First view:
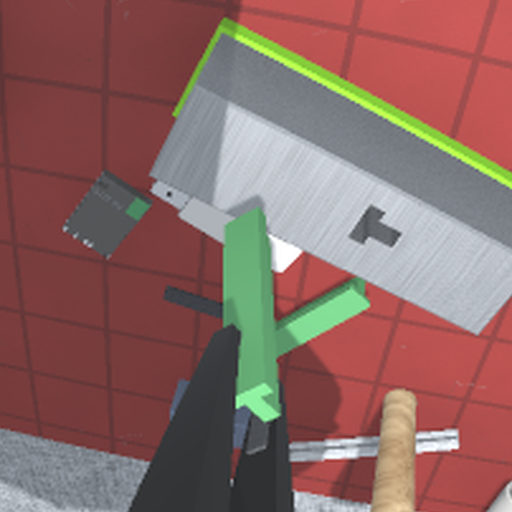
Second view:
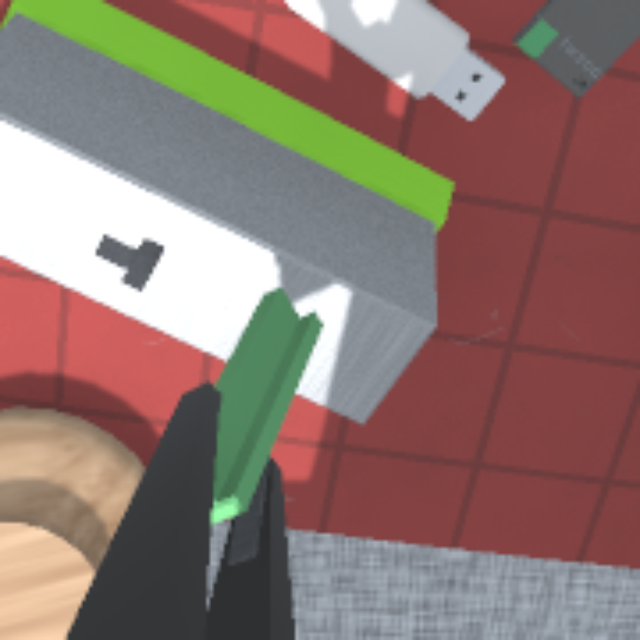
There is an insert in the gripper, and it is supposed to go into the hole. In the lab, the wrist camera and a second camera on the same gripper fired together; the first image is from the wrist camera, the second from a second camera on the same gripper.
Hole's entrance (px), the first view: (378, 231)
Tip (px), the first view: (252, 227)
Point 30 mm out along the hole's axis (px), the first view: (377, 299)
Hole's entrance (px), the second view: (126, 257)
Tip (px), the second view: (287, 311)
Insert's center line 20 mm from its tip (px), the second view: (260, 365)
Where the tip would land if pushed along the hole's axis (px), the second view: (291, 285)
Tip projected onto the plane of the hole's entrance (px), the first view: (256, 209)

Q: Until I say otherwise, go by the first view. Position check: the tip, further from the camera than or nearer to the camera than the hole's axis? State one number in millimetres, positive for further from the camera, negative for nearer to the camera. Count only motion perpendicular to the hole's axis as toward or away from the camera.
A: -2.0

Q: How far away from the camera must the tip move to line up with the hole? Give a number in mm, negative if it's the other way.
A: 2.0

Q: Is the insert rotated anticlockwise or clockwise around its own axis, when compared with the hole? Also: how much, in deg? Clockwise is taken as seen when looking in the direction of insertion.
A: 30.3° clockwise

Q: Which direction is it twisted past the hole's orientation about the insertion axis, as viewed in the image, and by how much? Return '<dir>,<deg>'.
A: clockwise,30.3

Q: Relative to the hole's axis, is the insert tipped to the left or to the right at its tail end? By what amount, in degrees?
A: 8.3° right

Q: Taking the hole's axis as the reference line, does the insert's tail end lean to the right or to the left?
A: Right

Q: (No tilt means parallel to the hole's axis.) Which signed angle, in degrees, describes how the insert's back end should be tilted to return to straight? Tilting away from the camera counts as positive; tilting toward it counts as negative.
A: -6.0°

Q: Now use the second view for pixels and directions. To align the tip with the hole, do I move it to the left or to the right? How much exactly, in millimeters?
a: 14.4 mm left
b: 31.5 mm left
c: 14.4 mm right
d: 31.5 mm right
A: b

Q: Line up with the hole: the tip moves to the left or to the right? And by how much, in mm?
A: 31.5 mm left
